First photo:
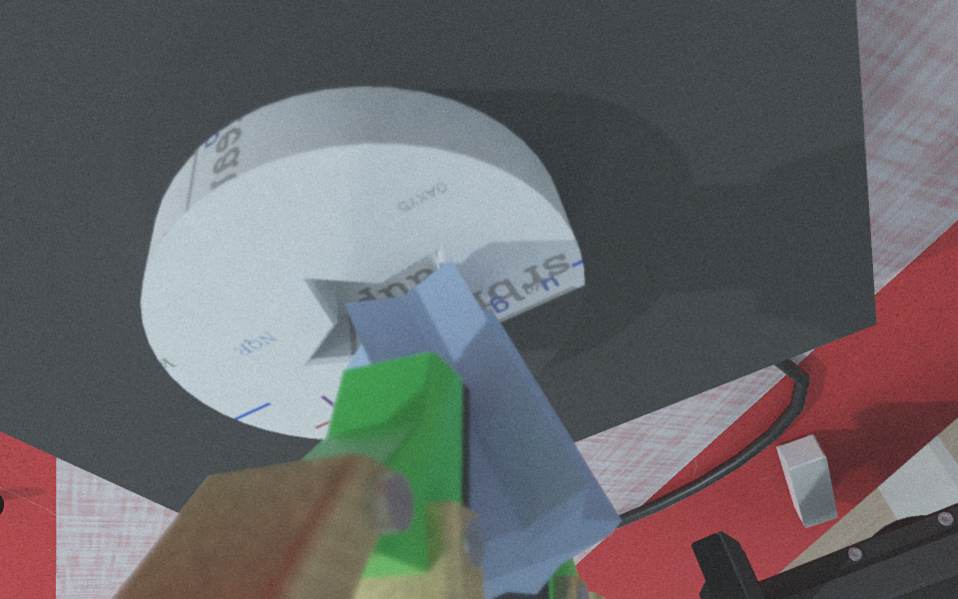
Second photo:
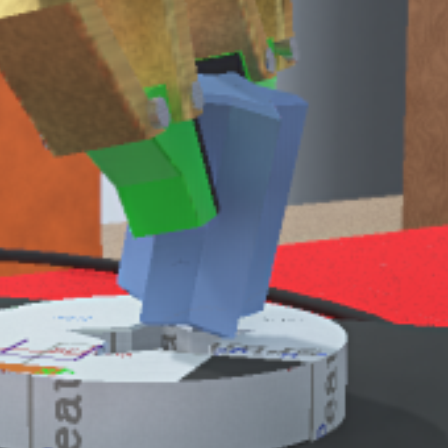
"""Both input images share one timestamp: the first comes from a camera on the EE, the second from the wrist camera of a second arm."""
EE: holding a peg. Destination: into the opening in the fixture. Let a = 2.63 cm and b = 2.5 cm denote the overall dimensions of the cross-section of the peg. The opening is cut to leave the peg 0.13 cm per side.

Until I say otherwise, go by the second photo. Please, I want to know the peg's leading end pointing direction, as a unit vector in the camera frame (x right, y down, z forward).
[-0.22, 0.92, 0.33]

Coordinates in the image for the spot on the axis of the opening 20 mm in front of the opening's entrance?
(160, 222)

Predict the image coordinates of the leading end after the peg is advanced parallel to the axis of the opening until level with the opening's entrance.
(188, 334)

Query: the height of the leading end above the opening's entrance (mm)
4.0

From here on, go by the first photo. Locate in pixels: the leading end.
(410, 322)

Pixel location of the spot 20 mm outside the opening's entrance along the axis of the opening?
(407, 429)

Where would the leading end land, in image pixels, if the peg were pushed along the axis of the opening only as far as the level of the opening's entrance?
(407, 303)

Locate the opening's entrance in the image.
(394, 323)

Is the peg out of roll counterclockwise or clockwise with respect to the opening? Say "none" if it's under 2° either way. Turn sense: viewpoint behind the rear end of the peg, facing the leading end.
none

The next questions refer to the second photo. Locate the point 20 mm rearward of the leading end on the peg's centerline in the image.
(209, 204)

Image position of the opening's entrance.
(160, 336)

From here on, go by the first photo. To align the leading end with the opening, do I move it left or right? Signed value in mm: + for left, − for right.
+2.5

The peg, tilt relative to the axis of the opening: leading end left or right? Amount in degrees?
14° left

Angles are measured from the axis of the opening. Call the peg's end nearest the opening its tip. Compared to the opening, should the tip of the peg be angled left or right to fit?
Right.

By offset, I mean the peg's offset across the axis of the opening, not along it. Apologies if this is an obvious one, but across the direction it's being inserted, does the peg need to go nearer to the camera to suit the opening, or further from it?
further

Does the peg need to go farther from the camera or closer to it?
Farther from the camera, by 4.4 mm.

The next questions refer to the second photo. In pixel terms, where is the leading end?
(188, 312)
